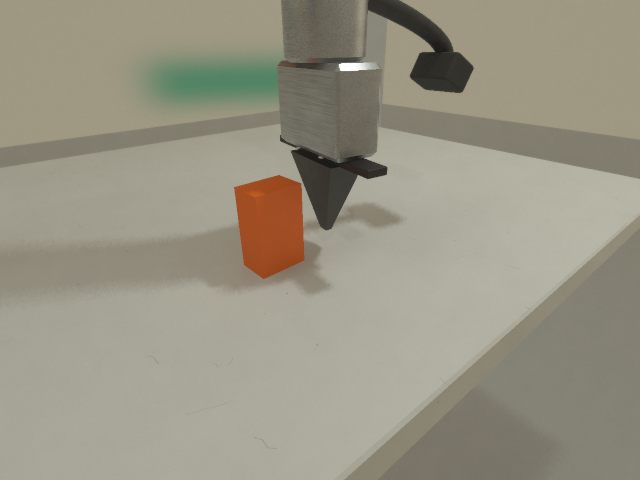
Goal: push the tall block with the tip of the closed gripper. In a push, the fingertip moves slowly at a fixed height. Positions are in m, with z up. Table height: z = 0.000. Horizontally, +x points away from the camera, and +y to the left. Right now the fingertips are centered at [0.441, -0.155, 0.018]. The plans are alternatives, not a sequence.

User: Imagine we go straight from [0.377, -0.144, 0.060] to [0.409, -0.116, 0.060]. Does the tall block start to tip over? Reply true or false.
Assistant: true

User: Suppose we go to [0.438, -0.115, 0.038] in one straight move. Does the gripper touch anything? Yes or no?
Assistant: Yes
